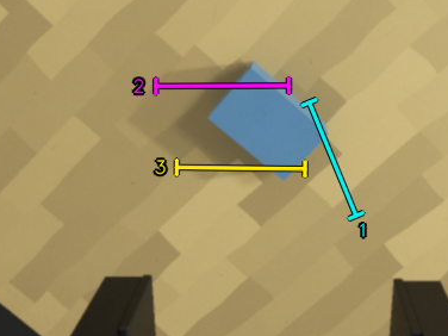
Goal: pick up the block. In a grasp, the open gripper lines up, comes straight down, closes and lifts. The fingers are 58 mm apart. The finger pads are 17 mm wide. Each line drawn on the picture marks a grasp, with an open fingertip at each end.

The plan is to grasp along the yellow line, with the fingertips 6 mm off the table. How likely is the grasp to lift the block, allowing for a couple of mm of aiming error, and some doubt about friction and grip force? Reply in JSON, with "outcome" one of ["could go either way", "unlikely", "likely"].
{"outcome": "unlikely"}
